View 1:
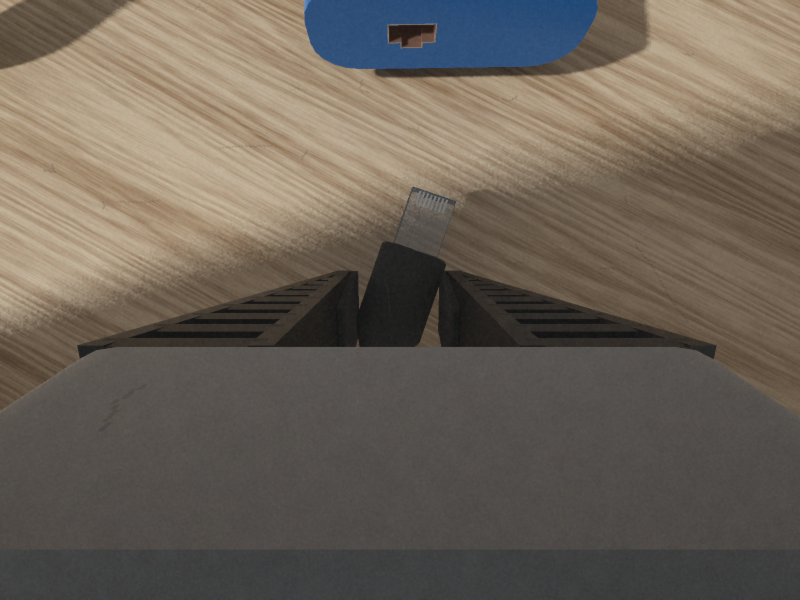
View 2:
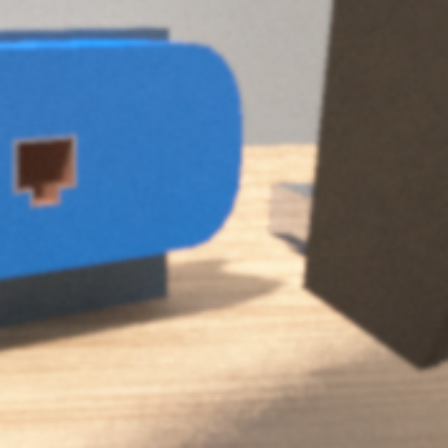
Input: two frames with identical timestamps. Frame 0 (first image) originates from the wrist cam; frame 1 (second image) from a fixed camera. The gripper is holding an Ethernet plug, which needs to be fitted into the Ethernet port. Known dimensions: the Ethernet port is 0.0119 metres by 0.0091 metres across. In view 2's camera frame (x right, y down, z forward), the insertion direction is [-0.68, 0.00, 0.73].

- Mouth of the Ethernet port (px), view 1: (411, 33)
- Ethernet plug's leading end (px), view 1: (433, 196)
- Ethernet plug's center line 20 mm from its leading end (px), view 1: (408, 270)
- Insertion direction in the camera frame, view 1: [-0.02, -0.99, 0.12]
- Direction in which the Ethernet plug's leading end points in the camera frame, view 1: [0.32, -0.95, -0.01]
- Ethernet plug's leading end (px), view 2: (306, 206)
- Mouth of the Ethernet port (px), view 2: (45, 164)
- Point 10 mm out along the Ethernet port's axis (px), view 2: (95, 169)
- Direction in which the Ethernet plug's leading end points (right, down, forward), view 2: [-0.38, -0.13, 0.91]
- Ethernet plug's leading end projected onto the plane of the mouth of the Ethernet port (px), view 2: (68, 178)
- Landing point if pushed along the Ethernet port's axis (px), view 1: (430, 39)
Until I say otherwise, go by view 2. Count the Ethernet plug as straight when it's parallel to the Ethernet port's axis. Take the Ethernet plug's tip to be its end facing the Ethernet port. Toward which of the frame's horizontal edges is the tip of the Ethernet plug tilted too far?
Toward the top edge
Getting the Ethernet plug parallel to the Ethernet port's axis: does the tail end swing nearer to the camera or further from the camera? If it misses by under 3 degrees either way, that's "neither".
Further
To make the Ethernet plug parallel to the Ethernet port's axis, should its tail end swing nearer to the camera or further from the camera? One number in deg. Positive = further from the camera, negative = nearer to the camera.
18.7
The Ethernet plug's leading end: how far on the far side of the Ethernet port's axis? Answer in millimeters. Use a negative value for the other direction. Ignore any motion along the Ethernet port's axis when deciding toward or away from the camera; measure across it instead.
5.2
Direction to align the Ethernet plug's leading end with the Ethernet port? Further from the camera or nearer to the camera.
Nearer
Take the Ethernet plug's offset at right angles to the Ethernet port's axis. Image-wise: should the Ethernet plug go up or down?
Up
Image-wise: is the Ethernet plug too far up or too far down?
Too far down
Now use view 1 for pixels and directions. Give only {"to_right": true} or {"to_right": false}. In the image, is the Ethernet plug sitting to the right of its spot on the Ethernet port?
{"to_right": true}
